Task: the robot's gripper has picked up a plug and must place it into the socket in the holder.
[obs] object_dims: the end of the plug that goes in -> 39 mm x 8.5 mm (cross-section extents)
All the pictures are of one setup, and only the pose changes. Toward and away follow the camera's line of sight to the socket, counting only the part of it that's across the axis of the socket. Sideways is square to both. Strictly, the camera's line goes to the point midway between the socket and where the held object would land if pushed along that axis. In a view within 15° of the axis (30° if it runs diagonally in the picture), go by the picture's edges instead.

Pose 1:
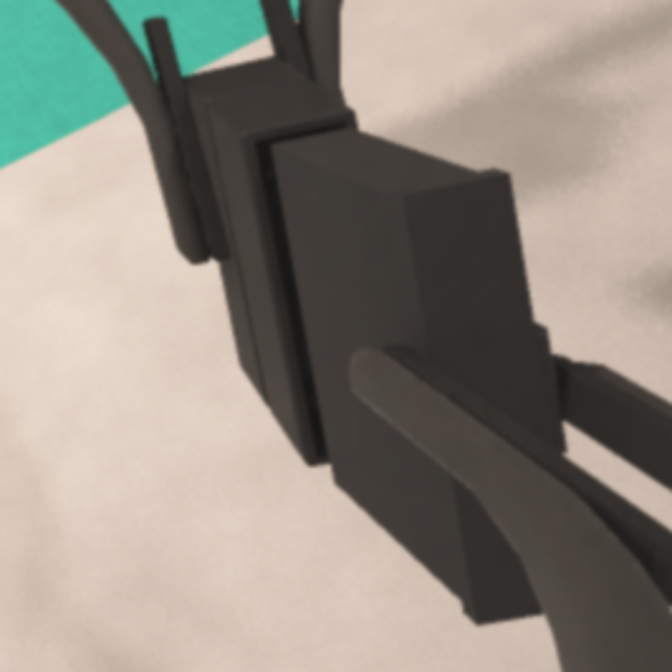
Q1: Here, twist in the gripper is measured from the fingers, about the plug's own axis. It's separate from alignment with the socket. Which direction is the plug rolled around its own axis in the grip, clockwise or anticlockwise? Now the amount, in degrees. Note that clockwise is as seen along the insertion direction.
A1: Anticlockwise, 16°

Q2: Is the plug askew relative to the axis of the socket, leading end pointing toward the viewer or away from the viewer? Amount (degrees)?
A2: Away, 2°

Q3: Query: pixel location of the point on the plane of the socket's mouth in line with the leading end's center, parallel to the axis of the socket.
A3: (331, 296)

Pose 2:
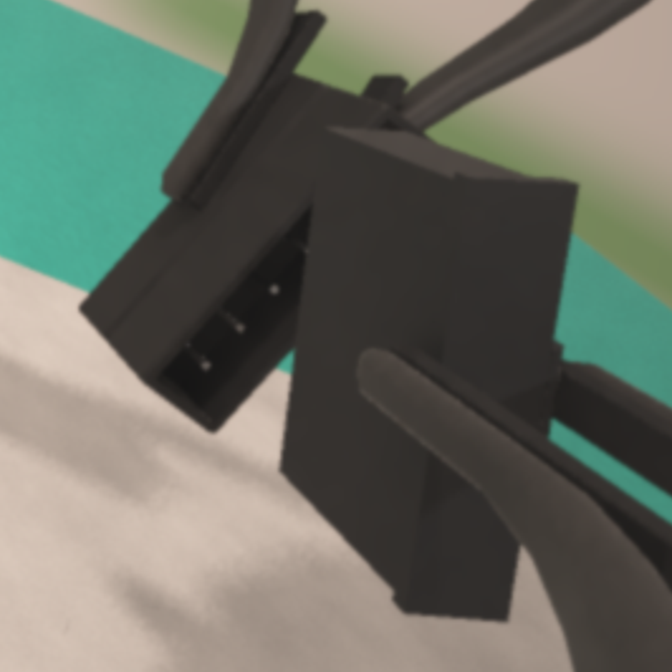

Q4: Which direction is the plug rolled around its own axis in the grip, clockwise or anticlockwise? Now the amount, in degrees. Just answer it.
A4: 0°

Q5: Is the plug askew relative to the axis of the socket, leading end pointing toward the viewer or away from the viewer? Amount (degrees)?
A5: Away, 2°

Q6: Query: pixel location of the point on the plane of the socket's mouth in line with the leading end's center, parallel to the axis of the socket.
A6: (297, 276)

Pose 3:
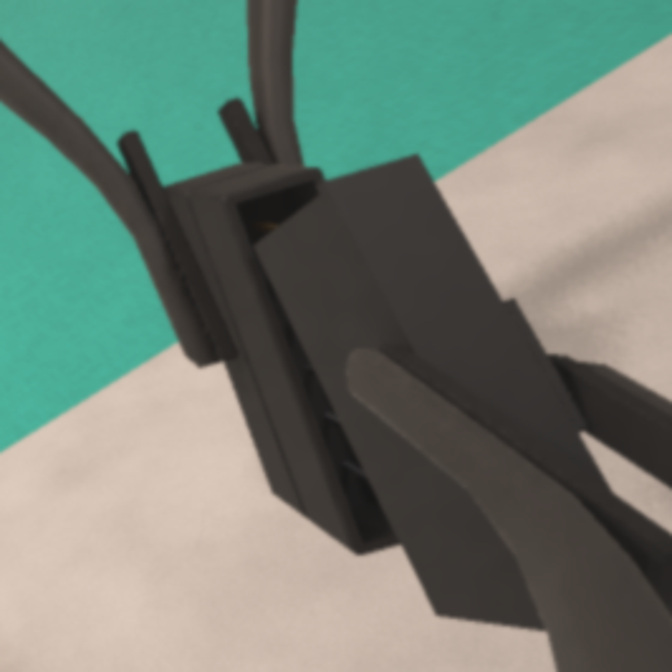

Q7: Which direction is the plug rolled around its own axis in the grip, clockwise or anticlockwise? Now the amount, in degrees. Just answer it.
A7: Anticlockwise, 18°

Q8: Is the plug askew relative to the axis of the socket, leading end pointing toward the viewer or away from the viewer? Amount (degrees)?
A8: Away, 11°

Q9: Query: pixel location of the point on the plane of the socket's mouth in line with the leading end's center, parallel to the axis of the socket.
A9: (343, 392)

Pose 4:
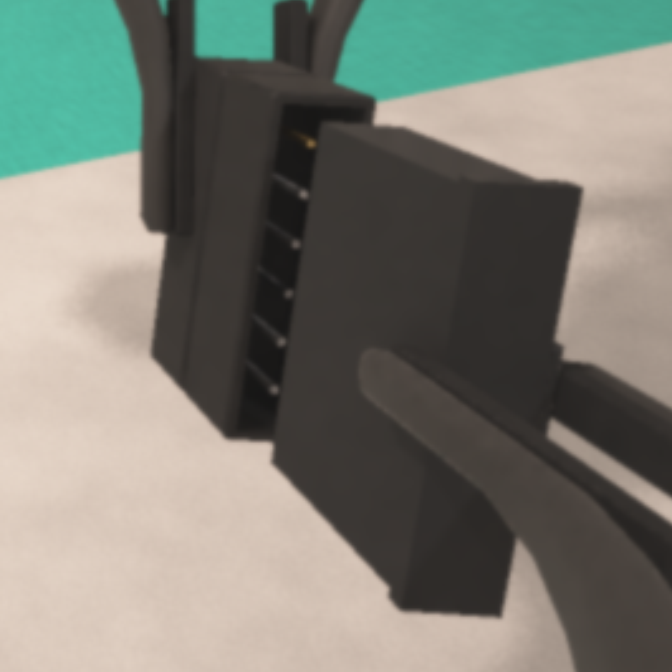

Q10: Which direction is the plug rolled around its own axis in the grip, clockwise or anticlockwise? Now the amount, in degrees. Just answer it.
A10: 0°

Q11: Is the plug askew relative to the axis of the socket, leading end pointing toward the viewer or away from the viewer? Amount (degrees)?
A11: 0°

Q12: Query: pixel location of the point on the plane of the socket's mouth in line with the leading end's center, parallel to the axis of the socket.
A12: (299, 273)

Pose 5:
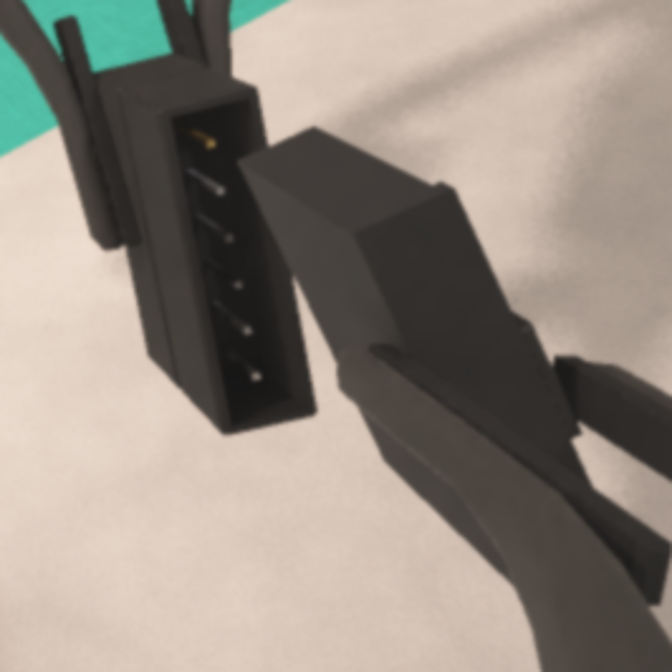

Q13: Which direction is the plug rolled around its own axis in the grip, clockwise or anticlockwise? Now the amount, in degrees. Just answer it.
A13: Anticlockwise, 31°

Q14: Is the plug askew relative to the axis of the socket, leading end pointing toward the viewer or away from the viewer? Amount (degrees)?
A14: Away, 2°

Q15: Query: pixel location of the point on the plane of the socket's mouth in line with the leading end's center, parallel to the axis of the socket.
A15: (295, 261)

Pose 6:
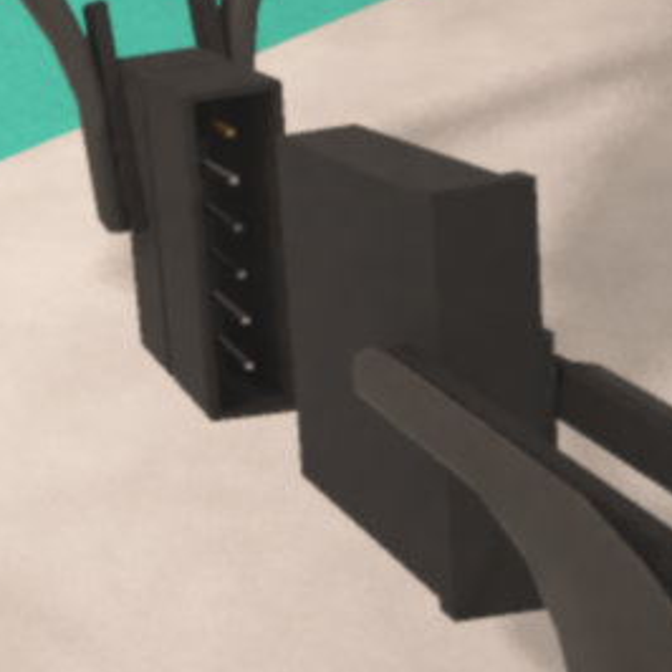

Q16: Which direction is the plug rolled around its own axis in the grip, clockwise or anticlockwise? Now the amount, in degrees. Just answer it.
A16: Anticlockwise, 11°

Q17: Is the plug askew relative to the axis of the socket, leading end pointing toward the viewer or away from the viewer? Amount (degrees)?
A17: Toward, 2°

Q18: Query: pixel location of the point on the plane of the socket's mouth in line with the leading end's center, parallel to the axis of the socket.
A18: (265, 259)

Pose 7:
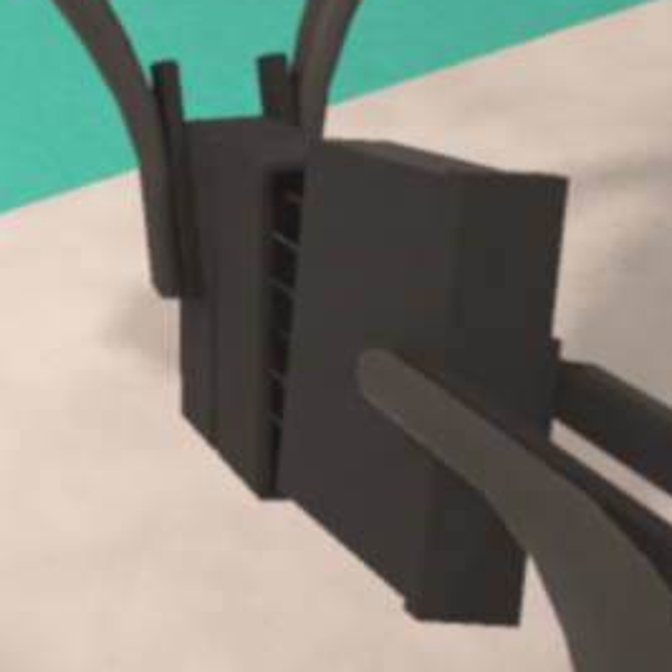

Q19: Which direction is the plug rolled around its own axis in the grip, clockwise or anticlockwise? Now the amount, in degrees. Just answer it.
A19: 0°

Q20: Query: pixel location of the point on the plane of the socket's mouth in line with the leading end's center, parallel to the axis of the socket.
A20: (287, 286)

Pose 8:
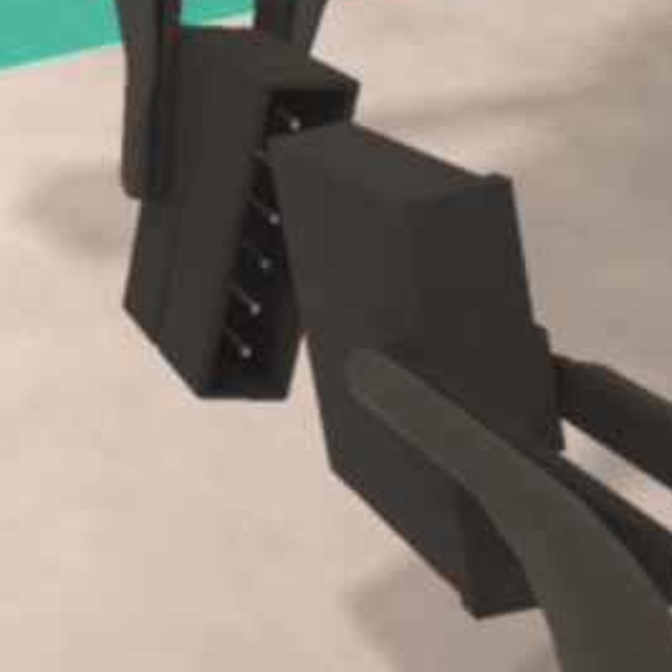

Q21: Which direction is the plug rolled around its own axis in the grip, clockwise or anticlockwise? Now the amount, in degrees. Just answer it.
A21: Anticlockwise, 18°

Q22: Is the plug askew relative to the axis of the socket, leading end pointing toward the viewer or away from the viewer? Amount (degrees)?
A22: Away, 7°

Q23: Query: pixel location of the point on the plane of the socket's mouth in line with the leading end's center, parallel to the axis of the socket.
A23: (276, 247)
